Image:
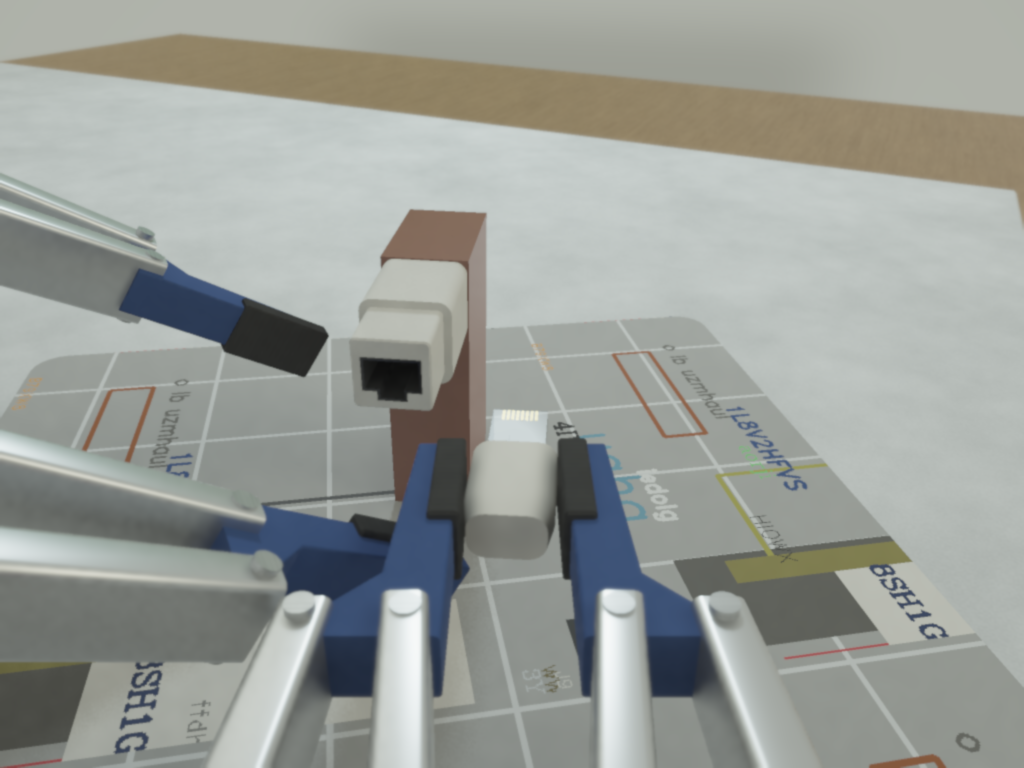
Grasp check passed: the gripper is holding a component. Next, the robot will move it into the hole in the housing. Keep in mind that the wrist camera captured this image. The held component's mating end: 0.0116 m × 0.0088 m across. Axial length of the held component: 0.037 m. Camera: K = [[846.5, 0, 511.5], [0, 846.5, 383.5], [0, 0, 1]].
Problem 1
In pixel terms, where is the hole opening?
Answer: (391, 375)
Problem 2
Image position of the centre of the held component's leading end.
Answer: (520, 422)
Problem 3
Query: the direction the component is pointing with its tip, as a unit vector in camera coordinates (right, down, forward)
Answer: [0.08, -0.51, 0.86]
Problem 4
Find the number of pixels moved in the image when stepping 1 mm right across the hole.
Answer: 4.7
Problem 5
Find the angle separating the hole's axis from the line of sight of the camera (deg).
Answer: 32
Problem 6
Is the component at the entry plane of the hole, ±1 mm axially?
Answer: yes
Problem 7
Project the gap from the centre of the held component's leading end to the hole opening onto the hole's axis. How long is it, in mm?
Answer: 0.3 mm
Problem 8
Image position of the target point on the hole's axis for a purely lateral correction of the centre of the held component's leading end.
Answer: (390, 376)
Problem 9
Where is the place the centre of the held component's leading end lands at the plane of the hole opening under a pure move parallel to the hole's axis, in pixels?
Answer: (520, 422)
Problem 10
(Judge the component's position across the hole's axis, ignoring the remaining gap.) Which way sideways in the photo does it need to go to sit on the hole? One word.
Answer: left
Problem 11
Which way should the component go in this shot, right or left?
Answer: It should go left.
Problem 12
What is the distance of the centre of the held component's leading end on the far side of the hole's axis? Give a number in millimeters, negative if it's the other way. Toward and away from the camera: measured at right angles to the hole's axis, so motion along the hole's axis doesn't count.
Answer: 2.1
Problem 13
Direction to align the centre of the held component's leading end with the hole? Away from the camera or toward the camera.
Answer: toward
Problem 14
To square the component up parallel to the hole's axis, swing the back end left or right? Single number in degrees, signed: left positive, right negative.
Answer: 1
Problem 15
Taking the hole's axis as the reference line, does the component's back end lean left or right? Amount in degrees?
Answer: 1° right
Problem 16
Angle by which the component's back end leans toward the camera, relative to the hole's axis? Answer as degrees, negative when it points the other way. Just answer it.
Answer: -1
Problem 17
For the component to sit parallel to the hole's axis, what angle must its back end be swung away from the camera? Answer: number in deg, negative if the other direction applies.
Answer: -1
